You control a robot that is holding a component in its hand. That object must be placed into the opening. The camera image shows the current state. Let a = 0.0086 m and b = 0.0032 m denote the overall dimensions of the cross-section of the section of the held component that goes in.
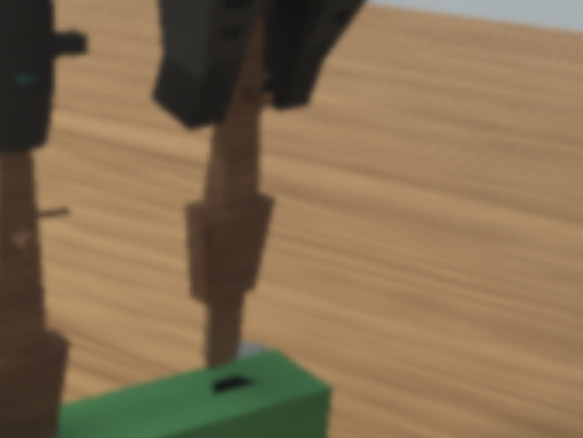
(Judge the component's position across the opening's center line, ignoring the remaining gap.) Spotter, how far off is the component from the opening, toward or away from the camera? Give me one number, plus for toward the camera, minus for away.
-3.8 mm
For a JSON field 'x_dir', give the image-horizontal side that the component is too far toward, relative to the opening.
left
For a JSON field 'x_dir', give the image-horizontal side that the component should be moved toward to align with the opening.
right
